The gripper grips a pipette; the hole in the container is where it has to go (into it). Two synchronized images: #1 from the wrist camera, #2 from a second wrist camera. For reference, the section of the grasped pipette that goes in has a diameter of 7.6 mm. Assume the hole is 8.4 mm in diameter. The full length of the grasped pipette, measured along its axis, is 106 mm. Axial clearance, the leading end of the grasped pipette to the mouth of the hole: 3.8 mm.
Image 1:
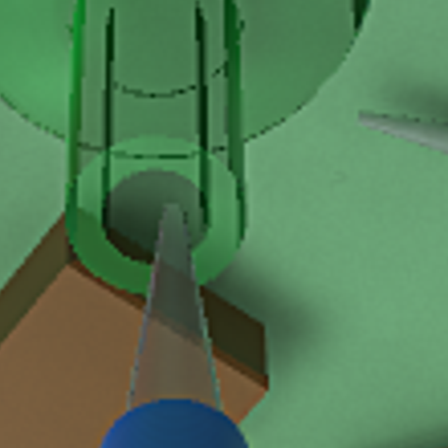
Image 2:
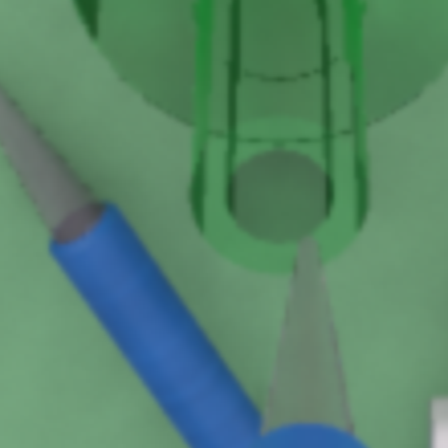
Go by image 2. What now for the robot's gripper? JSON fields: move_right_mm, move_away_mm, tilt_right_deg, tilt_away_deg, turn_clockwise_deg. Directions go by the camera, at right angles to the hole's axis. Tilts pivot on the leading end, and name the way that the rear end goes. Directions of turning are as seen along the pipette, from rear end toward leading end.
{"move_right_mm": -2.2, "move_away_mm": -2.1, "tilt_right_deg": 1, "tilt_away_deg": 0, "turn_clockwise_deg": 0}
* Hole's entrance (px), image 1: (155, 217)
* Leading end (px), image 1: (173, 211)
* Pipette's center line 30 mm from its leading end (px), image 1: (174, 438)
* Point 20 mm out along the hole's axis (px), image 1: (155, 357)
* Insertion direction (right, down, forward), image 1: [-0.01, -0.63, 0.78]
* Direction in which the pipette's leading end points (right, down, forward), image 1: [-0.01, -0.64, 0.77]
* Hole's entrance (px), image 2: (279, 196)
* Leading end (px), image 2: (308, 244)
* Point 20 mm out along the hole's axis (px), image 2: (280, 333)
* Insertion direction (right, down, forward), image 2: [-0.01, -0.63, 0.78]
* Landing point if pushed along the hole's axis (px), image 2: (308, 219)
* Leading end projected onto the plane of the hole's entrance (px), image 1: (173, 186)
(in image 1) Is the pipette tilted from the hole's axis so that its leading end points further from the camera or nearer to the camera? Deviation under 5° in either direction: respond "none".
none
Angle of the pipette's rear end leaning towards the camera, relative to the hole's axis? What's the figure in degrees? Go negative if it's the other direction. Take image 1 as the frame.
-1
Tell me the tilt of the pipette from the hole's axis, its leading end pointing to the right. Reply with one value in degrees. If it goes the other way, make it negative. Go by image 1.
0
